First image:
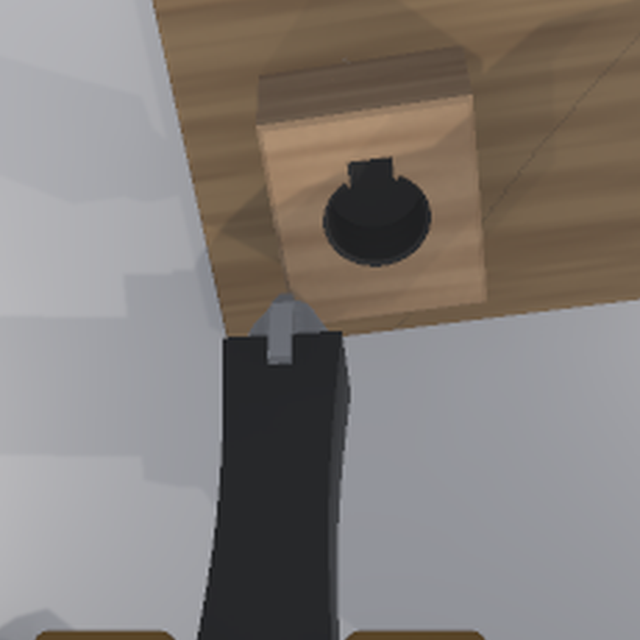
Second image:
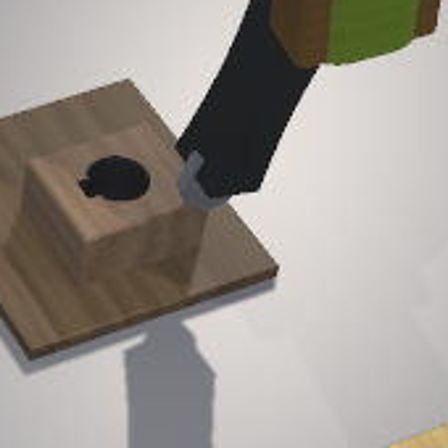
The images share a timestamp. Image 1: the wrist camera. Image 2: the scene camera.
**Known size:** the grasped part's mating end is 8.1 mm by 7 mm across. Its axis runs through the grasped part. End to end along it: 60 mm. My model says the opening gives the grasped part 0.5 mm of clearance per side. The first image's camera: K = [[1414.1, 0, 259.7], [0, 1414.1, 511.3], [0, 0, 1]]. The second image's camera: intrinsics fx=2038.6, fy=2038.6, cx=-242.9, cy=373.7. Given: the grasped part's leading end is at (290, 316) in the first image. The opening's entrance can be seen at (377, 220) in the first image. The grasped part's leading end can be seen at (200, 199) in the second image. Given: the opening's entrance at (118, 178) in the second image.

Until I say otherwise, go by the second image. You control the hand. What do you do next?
Swing the grasped part's back end 11° to the left and 4° nearer to the camera, pivoting on its tip. Move the grasped part 11.1 mm to the left and 1.7 mm further from the camera. Then push it straight in.
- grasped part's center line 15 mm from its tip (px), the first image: (282, 456)
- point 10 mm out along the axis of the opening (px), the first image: (382, 289)
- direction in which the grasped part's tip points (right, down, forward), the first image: [0.05, -0.81, 0.59]
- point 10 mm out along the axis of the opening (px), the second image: (127, 123)
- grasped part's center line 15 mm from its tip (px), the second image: (243, 116)
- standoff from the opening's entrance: 0.6 mm
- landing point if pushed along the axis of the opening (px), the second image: (199, 202)
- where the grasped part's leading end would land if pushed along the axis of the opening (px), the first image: (290, 312)
